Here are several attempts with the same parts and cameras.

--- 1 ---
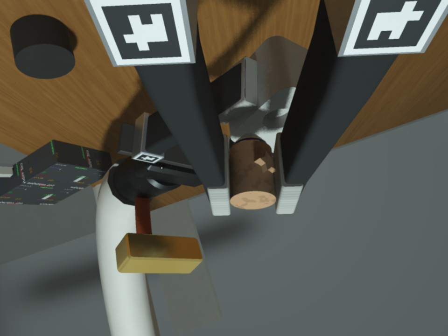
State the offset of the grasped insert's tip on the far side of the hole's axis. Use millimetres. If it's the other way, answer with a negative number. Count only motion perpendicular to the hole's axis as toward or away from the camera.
-6.3
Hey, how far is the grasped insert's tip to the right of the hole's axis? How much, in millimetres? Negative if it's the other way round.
-15.6
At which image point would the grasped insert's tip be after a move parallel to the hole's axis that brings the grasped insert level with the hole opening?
[246, 119]

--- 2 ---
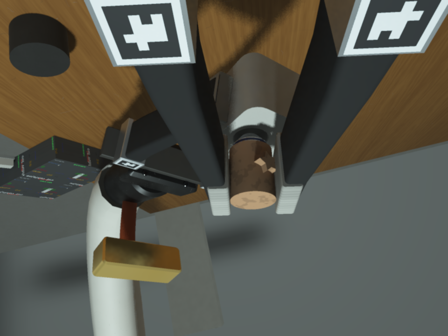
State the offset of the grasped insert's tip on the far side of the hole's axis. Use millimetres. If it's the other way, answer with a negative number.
-2.6
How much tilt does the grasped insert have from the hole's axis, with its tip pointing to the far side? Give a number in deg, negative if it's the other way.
-1
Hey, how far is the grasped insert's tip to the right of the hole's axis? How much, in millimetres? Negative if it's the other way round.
-0.5
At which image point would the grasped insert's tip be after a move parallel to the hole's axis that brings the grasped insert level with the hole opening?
[249, 135]

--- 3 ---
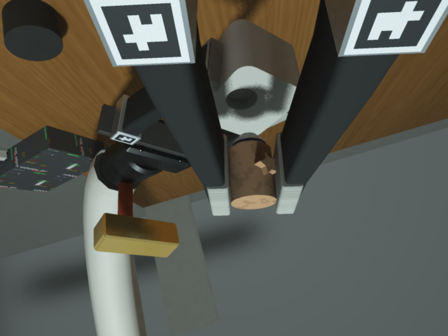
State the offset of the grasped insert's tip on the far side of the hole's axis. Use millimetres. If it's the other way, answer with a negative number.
-5.1
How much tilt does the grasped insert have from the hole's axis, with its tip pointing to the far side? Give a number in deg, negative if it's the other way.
-6
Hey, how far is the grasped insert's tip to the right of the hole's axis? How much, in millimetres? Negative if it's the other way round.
0.9
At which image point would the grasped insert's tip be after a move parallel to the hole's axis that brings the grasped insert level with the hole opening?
[242, 93]

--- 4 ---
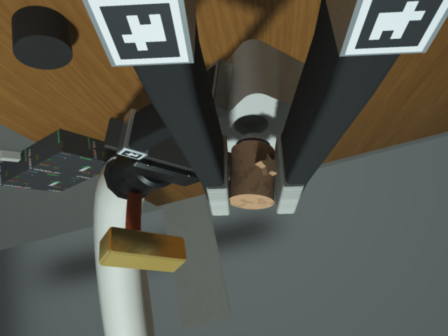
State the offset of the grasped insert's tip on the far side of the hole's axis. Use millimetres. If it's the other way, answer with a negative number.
-1.6
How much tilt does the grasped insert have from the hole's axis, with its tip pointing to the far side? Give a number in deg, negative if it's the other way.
-4
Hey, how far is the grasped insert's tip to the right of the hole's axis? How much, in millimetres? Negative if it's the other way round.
0.7
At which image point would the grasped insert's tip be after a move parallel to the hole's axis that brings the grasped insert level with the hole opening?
[252, 123]

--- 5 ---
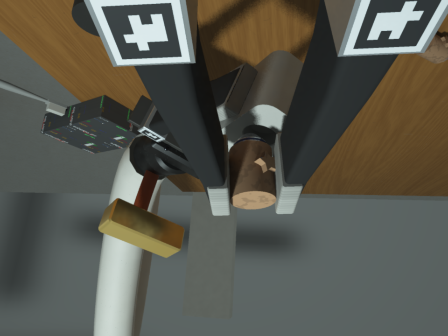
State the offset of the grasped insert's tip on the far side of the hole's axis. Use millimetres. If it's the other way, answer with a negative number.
0.8
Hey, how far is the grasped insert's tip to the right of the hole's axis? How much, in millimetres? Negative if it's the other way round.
-4.5
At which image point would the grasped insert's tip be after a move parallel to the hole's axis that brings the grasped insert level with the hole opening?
[250, 134]

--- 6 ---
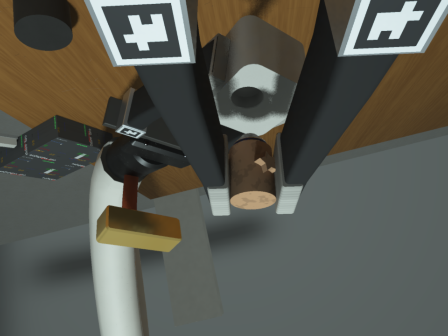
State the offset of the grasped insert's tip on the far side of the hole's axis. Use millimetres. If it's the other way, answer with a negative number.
0.0
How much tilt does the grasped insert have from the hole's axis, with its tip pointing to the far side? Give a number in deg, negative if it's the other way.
0
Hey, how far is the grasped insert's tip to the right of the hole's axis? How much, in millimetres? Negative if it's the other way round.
0.0
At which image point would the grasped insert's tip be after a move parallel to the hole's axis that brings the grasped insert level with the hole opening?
[247, 98]

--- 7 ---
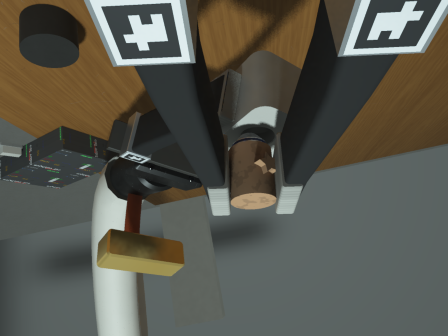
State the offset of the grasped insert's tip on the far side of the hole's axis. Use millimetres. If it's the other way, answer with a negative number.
-3.0
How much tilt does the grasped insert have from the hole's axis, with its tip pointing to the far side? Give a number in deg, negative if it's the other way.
-3
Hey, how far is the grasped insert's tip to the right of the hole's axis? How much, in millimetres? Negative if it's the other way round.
-4.3
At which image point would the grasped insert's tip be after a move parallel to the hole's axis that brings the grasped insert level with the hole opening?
[248, 134]
